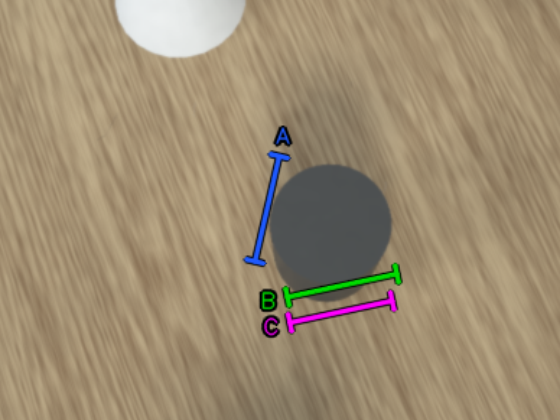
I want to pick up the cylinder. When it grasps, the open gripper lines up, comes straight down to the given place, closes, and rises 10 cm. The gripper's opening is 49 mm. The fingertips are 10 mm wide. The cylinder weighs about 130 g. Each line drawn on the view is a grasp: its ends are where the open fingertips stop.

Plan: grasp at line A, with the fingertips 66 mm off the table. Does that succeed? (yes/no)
no
